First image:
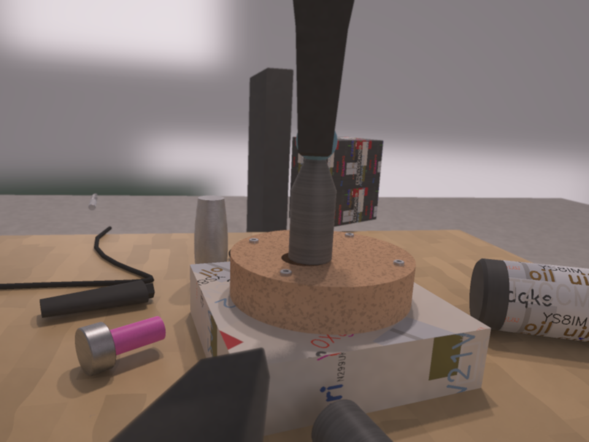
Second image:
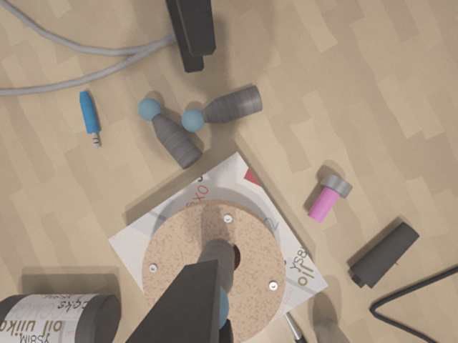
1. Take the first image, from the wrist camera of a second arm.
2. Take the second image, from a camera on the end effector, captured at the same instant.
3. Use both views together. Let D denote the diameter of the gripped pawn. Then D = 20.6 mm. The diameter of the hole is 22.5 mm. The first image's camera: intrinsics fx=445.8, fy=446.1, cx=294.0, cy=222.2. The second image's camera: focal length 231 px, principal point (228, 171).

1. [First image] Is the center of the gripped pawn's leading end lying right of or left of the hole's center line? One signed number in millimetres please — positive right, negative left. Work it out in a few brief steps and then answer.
Leading end at (310, 258), hole at (304, 258)
Gap along the axis ≈ 1.0 mm
Pushed straight in, it lands at (309, 260)
Its miss has a component of 5.4 px right
Scale that way ≈ 2.11 px/mm
Offset = 5.4 / 2.11 = 2.6 mm
=> 2.6

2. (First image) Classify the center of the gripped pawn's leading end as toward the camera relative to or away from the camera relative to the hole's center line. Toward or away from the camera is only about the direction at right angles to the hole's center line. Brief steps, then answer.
The first image: leading end at (310, 258), hole at (304, 258)
The second image: leading end at (218, 254), hole at (223, 257)
Let g be the gap along the axis, d the offset away from the first image's camera, and s the offset to the right in the first image
s ≈ 2.6 mm
In the first image it looks 0.2 mm out along the axis: 0.95 g + 0.31 d = 0.2
In the second image it looks -0.7 mm out along the axis: 0.37 g + 0.87 d + 0.33 s = -0.7
Solving: g = 0.9 mm, d = -2.2 mm
=> Toward

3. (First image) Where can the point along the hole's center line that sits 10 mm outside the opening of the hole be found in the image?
(305, 238)

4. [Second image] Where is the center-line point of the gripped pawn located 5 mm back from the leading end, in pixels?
(217, 257)

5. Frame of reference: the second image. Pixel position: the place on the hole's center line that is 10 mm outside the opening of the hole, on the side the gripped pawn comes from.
(221, 263)

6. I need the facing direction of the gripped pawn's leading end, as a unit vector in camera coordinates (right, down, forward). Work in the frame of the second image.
[0.04, 0.00, 1.00]

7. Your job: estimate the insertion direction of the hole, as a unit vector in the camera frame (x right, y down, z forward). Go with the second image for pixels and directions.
[0.04, -0.02, 1.00]

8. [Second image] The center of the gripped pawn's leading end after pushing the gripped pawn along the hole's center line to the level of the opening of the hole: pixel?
(218, 254)
